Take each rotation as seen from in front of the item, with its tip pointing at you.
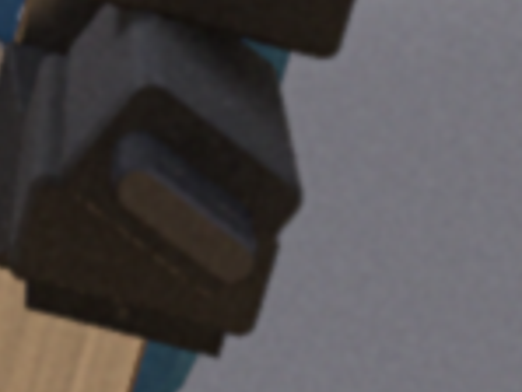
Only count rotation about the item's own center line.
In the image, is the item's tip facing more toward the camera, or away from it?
Toward
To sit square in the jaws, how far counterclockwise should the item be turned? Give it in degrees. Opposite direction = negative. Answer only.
23
